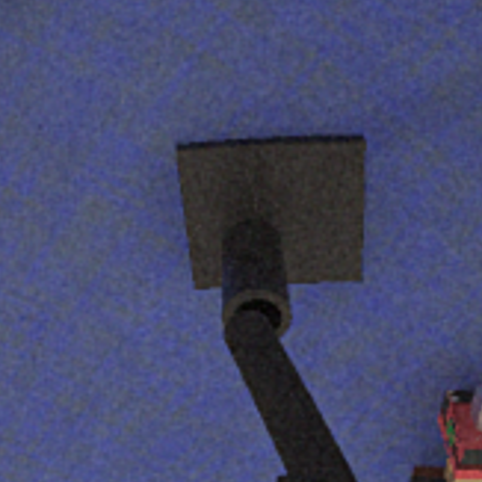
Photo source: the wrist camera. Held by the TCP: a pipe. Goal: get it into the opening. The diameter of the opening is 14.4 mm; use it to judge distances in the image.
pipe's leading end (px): [246, 330]
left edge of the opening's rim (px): [232, 320]
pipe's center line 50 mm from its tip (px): [313, 460]
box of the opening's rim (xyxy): [232, 298, 281, 338]
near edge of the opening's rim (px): [256, 298]
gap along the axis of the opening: 13 mm
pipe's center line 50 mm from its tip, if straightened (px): [251, 466]
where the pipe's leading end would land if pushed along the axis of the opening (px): [245, 303]
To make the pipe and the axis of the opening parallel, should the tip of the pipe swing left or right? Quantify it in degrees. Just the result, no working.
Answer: right, 15.7°
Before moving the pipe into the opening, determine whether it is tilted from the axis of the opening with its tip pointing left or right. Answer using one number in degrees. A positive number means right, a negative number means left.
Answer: -15.7
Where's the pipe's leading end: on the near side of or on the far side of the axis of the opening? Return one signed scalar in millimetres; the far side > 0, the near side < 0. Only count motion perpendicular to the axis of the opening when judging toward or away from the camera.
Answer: -6
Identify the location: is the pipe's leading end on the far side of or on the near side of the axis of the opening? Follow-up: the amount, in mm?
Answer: near side, 6 mm
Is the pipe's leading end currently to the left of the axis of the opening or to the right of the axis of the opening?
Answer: left
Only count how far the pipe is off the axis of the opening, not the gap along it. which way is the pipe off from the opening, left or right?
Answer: left
